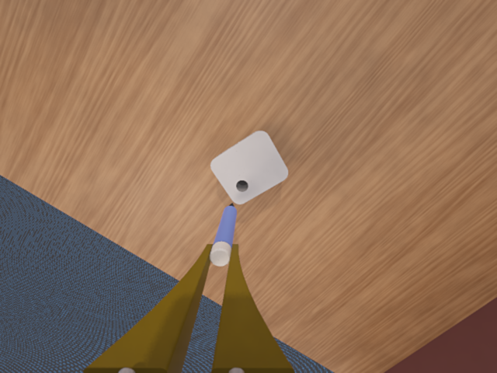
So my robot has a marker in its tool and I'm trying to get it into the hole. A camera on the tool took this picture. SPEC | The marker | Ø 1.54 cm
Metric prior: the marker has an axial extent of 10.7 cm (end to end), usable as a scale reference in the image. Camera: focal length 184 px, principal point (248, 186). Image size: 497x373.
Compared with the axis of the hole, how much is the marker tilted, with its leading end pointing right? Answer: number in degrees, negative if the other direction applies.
0
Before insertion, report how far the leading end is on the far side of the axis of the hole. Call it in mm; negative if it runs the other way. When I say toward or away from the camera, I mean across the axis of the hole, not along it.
23
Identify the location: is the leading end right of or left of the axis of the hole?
Left
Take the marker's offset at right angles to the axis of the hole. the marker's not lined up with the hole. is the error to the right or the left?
to the left
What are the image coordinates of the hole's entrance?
(242, 186)
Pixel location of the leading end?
(232, 203)
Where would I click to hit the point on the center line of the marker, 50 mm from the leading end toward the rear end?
(228, 221)
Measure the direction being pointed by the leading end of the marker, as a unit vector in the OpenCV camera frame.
[0.00, -0.29, 0.96]
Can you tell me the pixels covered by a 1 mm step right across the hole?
0.8
